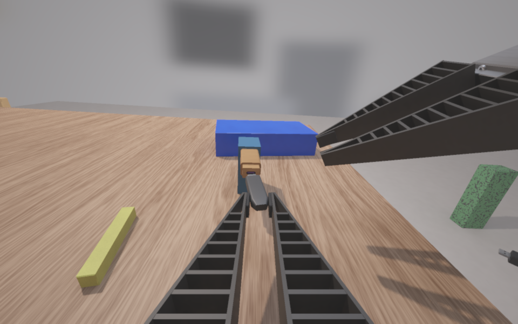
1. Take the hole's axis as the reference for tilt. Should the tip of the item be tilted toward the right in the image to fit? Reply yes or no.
yes
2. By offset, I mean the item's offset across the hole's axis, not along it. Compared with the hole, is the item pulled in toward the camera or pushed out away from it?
Pulled in
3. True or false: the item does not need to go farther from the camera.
False
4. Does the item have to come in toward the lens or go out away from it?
out
